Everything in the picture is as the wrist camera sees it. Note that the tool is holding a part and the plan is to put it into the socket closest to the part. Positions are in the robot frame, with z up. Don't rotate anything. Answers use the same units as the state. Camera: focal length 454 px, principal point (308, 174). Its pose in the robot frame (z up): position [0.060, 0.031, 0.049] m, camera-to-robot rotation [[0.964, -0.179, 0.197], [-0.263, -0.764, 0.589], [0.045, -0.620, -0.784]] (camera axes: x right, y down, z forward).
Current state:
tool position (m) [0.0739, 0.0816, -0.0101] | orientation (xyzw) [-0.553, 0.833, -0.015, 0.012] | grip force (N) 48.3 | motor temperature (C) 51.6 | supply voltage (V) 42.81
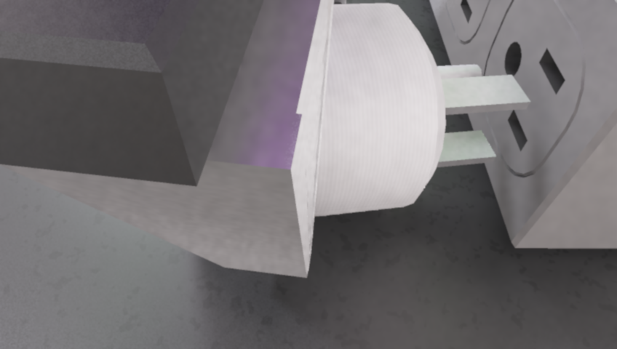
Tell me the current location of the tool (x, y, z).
[0.0739, 0.0816, -0.0101]
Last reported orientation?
[-0.553, 0.833, -0.015, 0.012]
